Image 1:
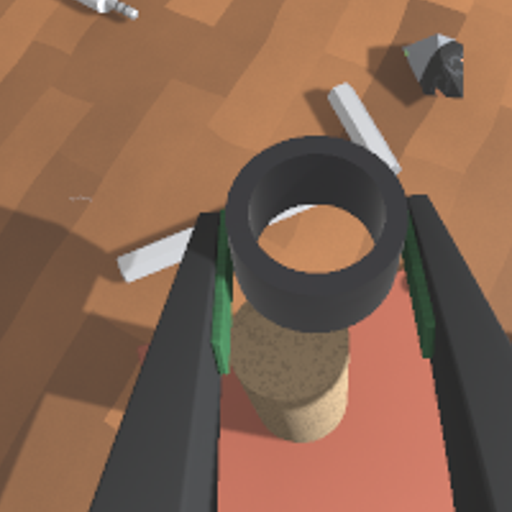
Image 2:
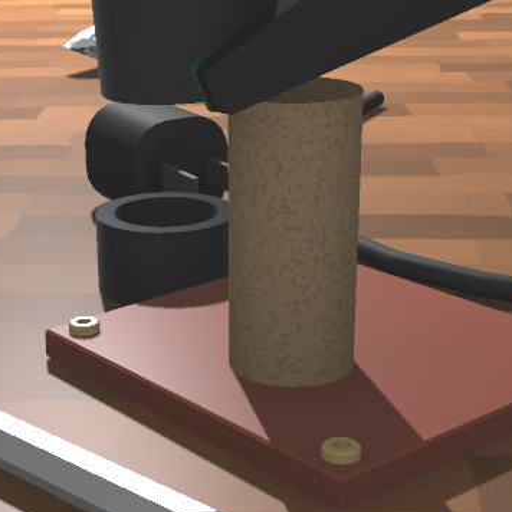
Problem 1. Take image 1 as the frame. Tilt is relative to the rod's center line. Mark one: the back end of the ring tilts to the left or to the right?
right
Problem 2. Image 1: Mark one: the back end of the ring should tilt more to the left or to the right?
left
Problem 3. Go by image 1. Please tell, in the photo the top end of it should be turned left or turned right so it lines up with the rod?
left
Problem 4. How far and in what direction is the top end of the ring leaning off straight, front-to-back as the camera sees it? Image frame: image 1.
3° away from the camera
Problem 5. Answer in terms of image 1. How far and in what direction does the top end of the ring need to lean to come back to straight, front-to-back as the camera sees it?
3° toward the camera
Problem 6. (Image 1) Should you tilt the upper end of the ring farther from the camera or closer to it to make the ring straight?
closer
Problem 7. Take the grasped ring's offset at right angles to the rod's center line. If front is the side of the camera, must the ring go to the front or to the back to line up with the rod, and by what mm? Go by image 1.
To the front, 15.1 mm.
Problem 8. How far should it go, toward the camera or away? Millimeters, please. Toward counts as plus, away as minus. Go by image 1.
+15.1 mm
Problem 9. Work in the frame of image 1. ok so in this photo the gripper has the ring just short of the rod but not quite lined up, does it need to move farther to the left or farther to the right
farther to the left
